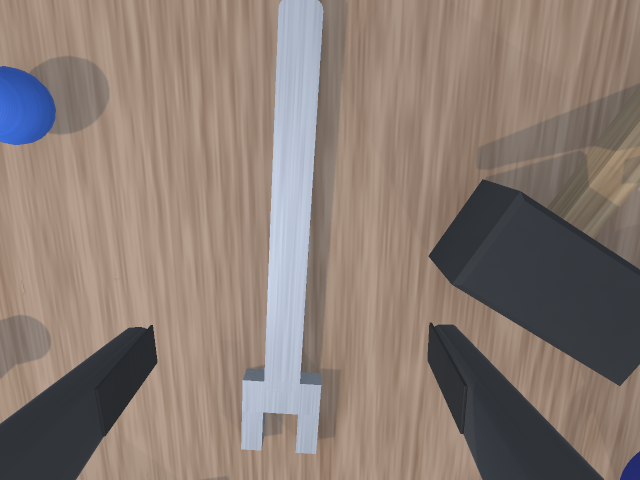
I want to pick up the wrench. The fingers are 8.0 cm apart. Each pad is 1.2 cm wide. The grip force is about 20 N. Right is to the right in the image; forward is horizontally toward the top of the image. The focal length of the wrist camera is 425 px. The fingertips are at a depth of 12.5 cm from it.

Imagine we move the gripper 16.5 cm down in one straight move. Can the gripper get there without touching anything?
No

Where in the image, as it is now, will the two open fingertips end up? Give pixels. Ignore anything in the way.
(249, 223) and (369, 221)

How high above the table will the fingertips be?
-2.3 cm
